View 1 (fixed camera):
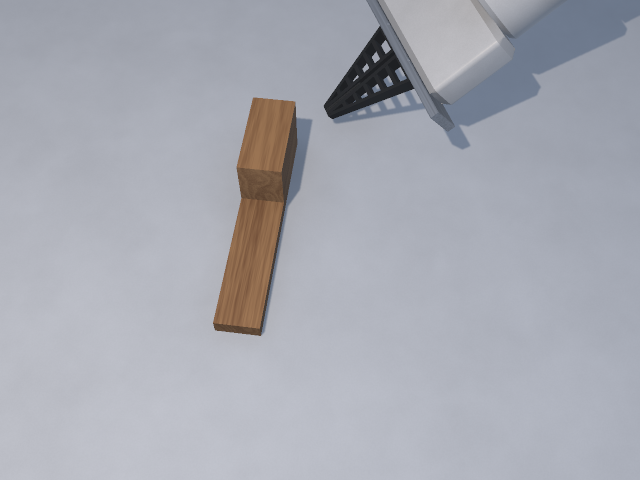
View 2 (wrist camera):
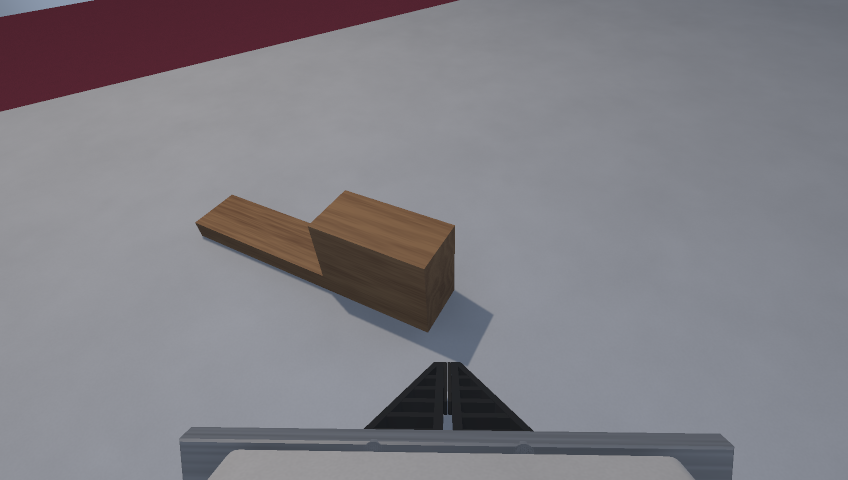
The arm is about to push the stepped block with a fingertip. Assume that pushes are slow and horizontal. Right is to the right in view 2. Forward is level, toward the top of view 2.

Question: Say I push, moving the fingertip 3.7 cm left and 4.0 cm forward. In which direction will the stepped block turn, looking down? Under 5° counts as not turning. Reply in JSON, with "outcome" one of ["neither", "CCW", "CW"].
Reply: {"outcome": "neither"}
